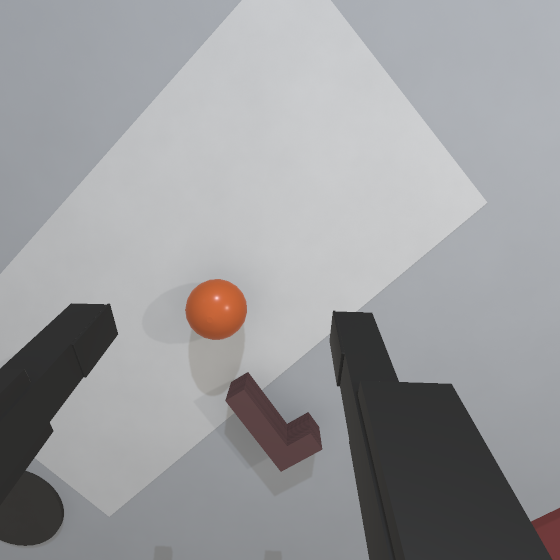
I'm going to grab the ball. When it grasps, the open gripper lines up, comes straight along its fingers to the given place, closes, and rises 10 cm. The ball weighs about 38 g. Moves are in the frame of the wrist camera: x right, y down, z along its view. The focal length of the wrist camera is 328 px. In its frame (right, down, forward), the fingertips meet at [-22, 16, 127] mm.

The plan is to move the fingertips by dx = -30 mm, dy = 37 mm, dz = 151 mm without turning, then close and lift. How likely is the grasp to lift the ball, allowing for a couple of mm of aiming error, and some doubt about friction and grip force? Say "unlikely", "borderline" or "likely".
unlikely

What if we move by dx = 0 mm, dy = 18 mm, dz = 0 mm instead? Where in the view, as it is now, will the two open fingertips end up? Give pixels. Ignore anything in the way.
[114, 364] and [331, 371]

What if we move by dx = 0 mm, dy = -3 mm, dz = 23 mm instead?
[139, 305] and [322, 311]

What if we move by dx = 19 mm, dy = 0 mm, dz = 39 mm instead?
[191, 309] and [357, 315]

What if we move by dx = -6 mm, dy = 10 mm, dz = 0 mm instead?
[97, 345] and [314, 352]

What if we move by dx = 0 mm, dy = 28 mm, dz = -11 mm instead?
[99, 401] and [335, 409]
